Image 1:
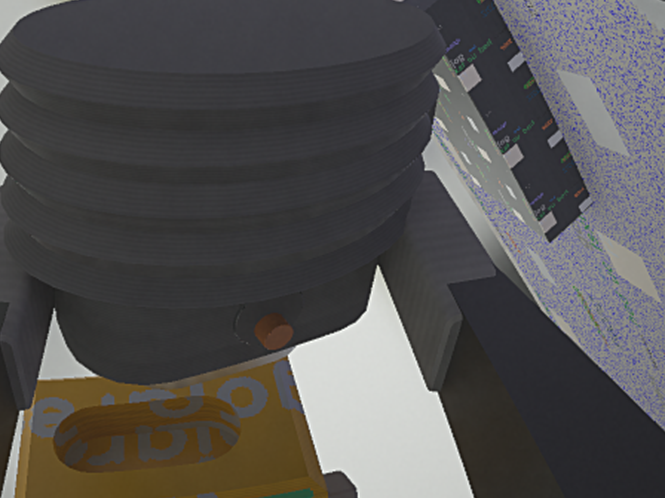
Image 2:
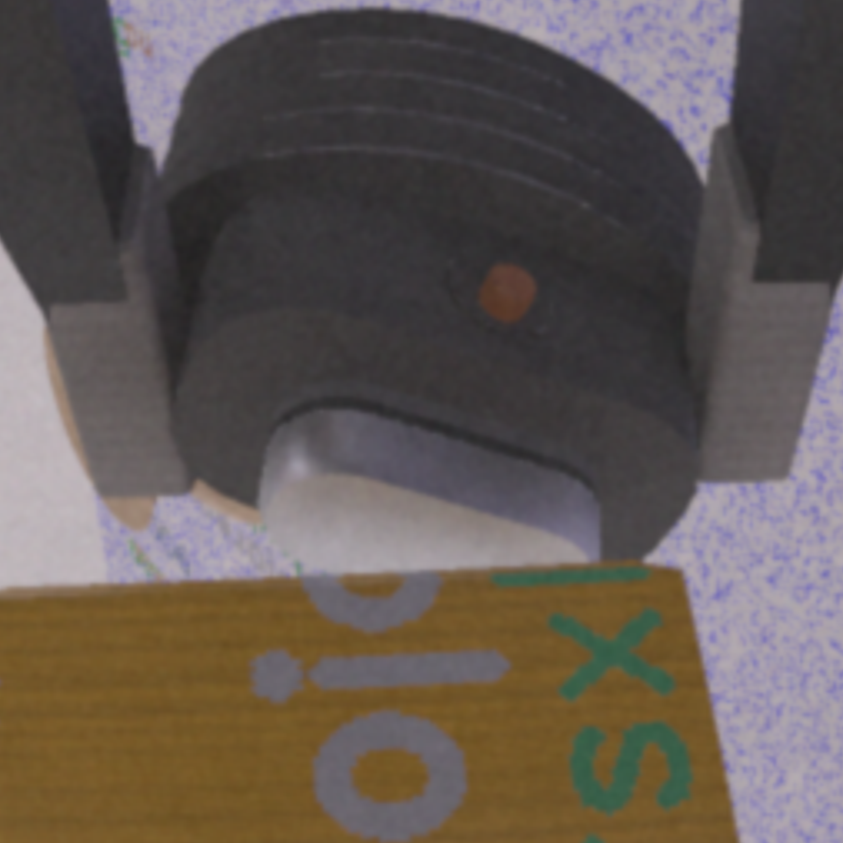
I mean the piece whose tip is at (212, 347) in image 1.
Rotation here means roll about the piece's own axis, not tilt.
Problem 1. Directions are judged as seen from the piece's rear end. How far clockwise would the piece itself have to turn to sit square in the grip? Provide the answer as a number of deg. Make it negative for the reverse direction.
23
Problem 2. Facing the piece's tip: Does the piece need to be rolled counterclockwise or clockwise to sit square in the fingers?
Counterclockwise
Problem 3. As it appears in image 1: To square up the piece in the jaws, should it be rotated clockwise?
Yes
